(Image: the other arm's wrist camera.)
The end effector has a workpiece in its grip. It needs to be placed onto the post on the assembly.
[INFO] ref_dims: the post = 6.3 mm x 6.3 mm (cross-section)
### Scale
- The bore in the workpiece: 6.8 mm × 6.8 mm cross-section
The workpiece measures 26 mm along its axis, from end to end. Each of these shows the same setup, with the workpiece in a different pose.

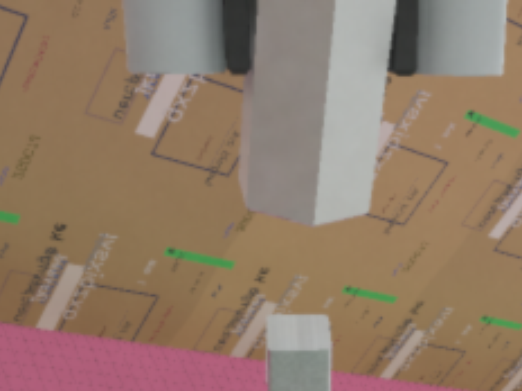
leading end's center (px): [302, 198]
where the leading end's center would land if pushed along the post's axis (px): [301, 315]
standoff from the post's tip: 1.28 cm

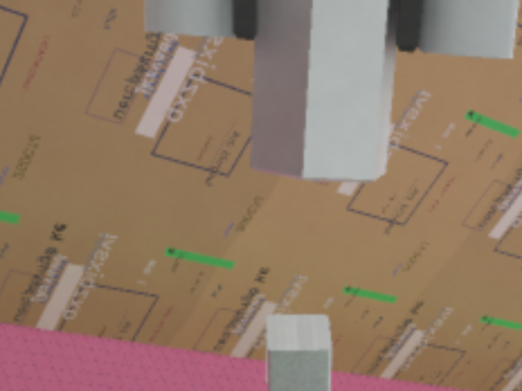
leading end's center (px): [319, 172]
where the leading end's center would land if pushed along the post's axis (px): [315, 315]
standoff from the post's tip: 1.54 cm

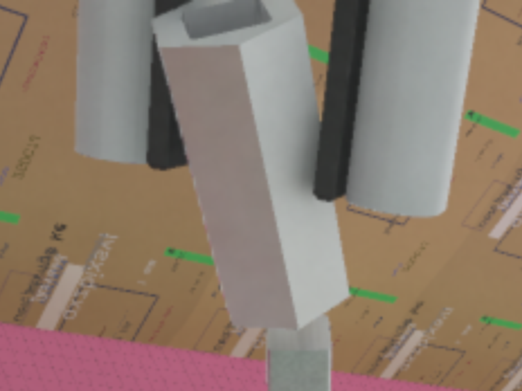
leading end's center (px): [285, 296]
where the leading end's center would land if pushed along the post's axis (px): [285, 336]
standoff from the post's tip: 0.46 cm

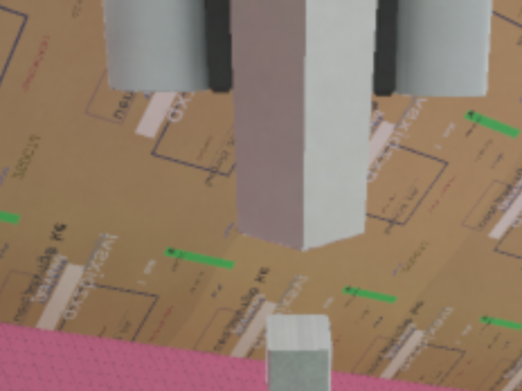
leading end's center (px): [299, 217]
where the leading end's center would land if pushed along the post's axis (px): [298, 332]
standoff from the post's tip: 1.25 cm

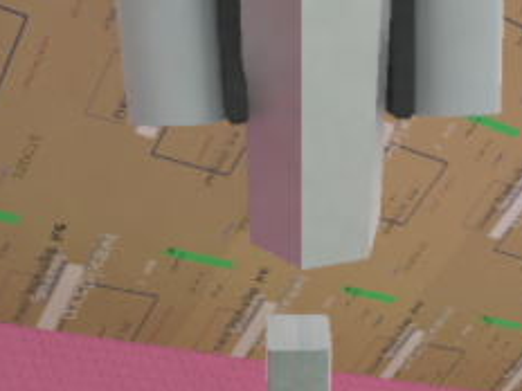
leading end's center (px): [315, 234]
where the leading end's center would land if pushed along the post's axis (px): [313, 315]
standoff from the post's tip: 0.91 cm
